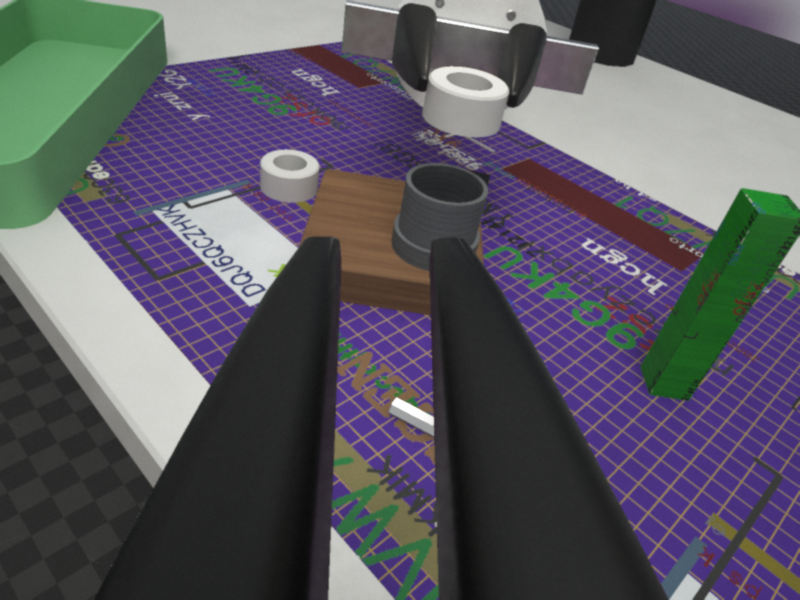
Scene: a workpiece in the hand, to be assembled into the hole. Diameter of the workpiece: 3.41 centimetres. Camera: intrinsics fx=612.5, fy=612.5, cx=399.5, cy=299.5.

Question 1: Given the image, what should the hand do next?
It's lined up and straight, so slide it straight in.

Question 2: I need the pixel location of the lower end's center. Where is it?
(461, 119)

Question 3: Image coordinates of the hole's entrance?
(447, 183)

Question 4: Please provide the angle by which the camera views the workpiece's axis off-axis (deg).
68°

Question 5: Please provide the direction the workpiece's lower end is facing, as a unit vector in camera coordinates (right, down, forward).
[-0.14, 0.76, 0.63]

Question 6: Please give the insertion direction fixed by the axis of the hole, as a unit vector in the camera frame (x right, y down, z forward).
[-0.14, 0.76, 0.63]

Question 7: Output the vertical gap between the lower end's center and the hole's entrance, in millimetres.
31 mm

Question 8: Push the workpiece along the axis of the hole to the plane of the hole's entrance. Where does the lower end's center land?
(447, 183)
